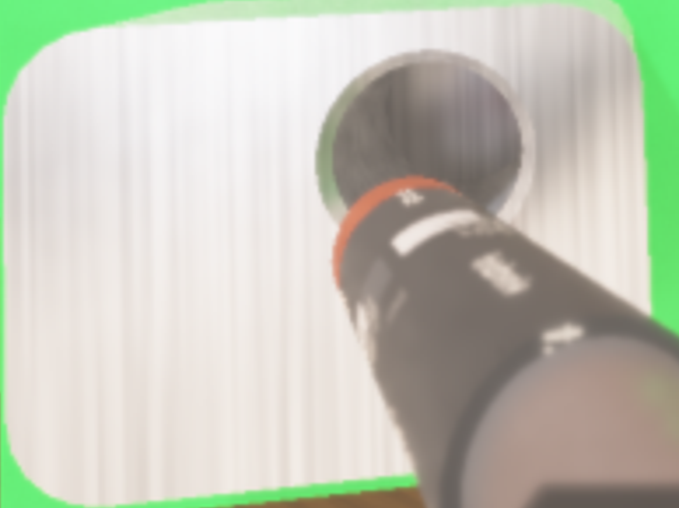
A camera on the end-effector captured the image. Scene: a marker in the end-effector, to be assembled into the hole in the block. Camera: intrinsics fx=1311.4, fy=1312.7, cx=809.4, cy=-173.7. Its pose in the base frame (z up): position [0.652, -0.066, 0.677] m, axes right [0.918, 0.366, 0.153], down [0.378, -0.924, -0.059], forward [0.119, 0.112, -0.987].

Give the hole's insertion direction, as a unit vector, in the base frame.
[0.00, 0.00, -1.00]
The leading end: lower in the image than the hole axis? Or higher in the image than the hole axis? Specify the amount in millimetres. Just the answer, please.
lower, 11.3 mm
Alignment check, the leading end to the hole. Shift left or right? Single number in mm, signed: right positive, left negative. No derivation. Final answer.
1.6
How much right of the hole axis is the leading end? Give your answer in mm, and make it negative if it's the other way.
-1.6
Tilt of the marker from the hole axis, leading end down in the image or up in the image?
down
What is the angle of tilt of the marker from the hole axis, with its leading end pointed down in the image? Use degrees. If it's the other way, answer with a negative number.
6
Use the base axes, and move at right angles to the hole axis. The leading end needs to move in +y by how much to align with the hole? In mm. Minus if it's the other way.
11.1
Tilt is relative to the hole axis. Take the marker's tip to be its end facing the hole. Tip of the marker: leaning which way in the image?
Left
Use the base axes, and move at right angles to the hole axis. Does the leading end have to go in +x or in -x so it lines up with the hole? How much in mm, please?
-x, 2.7 mm
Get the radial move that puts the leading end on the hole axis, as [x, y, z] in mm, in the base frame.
[-2.7, 11.1, 0.0]
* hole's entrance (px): [426, 156]
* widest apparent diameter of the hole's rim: 195 px
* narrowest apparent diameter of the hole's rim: 185 px
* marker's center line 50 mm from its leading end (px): [469, 324]
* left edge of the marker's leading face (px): [339, 256]
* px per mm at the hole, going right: 7.8
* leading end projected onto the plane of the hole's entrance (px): [412, 243]
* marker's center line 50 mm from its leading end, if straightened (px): [326, 392]
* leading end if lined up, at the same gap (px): [422, 162]
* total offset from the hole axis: 11.4 mm
